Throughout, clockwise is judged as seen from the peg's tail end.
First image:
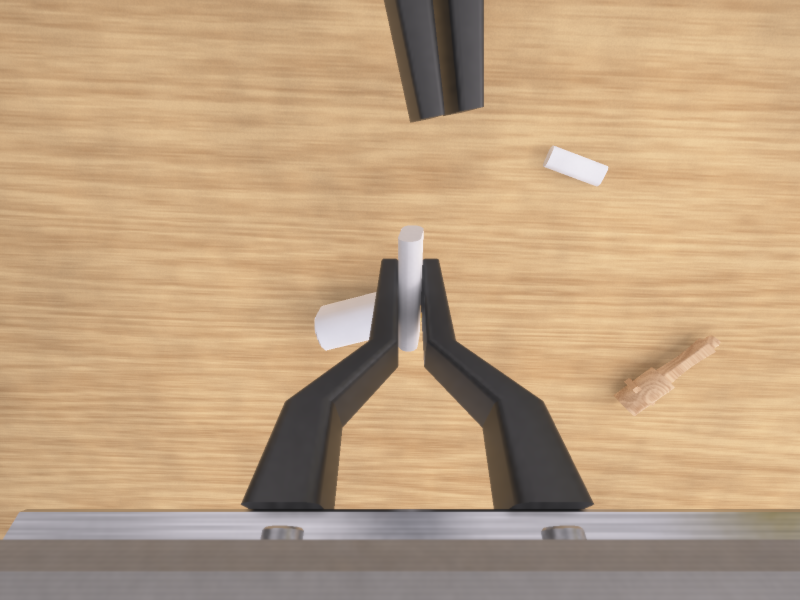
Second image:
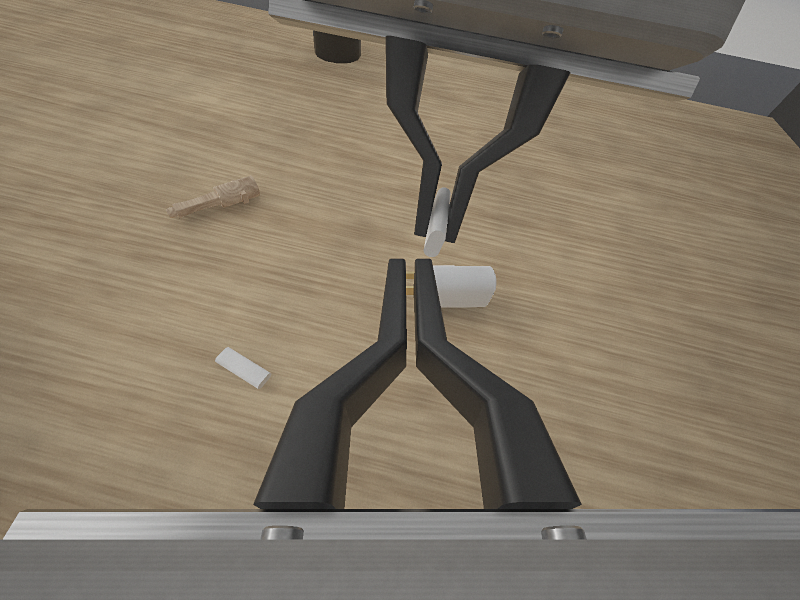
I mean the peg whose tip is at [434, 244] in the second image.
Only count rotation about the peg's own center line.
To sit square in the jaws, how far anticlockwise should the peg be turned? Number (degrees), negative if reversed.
-9
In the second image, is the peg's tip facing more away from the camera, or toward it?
toward
